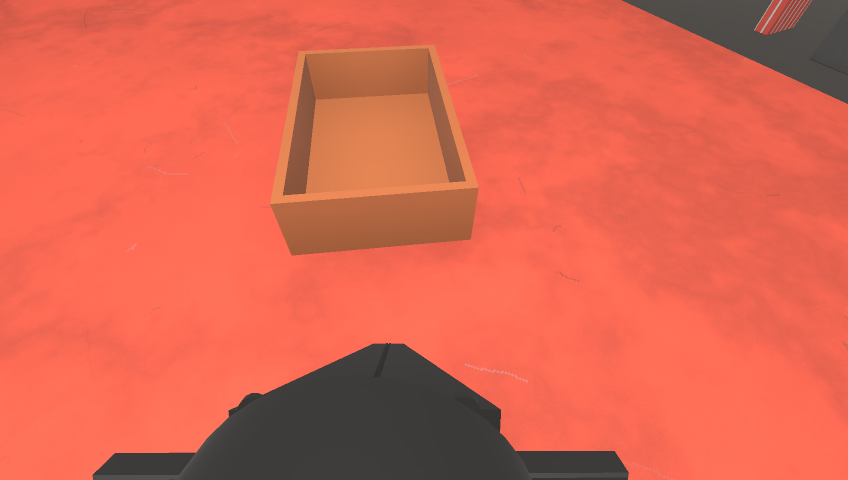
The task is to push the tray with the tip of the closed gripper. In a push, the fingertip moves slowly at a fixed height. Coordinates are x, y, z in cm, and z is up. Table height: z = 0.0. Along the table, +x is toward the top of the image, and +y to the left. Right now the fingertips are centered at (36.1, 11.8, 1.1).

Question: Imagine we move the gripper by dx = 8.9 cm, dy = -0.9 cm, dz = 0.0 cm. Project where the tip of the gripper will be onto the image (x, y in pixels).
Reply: (418, 173)

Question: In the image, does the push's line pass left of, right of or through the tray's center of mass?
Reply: Right of it

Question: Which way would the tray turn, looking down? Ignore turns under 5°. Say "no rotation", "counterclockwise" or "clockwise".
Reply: counterclockwise

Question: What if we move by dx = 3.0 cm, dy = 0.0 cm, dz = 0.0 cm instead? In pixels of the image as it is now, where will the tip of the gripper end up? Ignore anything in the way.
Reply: (393, 279)
